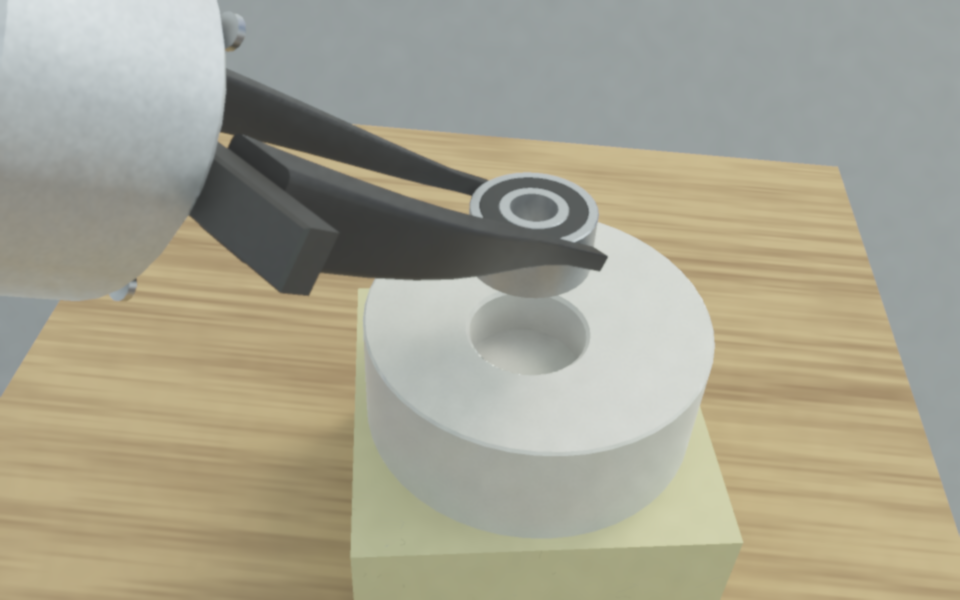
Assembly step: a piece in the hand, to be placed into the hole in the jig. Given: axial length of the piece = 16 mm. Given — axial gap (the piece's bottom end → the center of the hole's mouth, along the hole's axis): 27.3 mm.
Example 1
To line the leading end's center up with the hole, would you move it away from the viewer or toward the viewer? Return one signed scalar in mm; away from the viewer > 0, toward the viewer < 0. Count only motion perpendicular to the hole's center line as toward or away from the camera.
2.3

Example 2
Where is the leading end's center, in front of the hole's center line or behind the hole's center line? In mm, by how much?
In front, 2.3 mm

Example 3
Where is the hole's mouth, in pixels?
[528, 329]

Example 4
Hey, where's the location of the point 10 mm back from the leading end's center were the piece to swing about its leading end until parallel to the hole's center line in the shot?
[532, 227]

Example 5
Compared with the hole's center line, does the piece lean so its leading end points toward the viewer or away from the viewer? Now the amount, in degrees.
Toward, 2°

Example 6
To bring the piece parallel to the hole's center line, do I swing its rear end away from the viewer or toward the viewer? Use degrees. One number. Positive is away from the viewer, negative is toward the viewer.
-2

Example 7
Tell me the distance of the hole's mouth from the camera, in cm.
26.5 cm

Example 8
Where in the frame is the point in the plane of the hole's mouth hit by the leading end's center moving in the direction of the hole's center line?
[521, 334]

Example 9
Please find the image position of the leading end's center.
[529, 258]

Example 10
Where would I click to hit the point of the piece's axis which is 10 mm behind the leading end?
[532, 226]

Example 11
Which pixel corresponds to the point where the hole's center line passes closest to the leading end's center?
[536, 253]

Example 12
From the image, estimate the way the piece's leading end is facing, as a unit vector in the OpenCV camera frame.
[-0.04, 0.76, 0.65]
